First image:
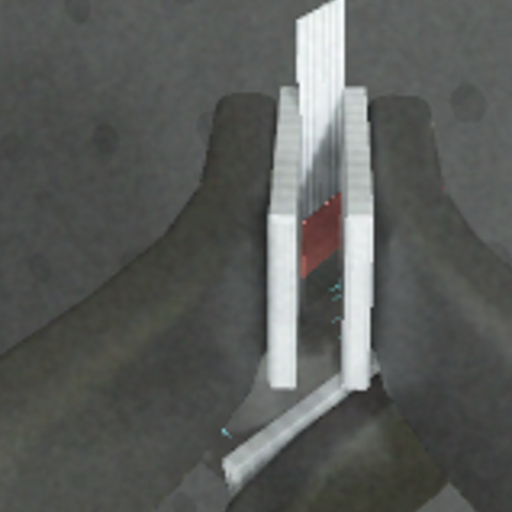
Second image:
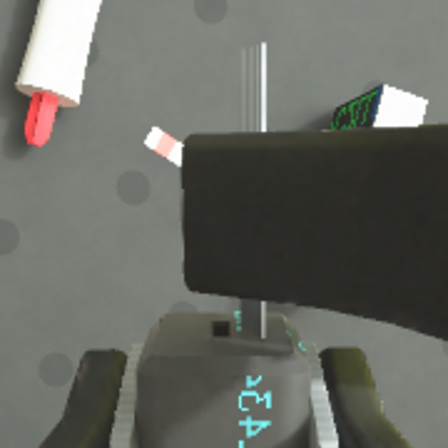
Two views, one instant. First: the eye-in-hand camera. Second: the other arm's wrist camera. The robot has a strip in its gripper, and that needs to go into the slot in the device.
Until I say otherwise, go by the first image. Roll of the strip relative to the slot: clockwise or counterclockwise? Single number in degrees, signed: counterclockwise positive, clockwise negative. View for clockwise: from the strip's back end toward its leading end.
17
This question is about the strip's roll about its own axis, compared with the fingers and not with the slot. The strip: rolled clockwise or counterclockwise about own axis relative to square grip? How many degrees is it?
Clockwise, 31°
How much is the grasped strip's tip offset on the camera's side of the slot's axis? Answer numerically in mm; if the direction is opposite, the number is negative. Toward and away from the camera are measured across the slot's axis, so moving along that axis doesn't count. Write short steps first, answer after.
The first image: leading end at (321, 294), slot at (316, 273)
The second image: leading end at (252, 331), slot at (220, 328)
Let g be the gap along the axis, d the offset away from the first image's camera, and s the offset to the right in the first image
s ≈ 0.4 mm
In the first image it looks -2.1 mm out along the axis: 0.85 g + 0.53 d = -2.1
In the second image it looks 3.4 mm across the axis (right is positive): -0.74 d + 0.67 s = 3.4
Solving: g = 0.2 mm, d = -4.2 mm
Answer: 4.2
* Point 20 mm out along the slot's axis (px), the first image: (317, 90)
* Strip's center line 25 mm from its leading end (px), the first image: (322, 55)
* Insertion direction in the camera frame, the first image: [0.01, 0.88, 0.47]
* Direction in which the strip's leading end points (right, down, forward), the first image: [0.01, 0.88, 0.47]
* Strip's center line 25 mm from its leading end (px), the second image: (252, 92)
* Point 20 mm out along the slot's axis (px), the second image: (219, 144)
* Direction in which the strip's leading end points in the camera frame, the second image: [0.01, 0.96, 0.27]
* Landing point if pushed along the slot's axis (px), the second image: (252, 333)
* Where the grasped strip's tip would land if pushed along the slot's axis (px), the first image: (321, 296)
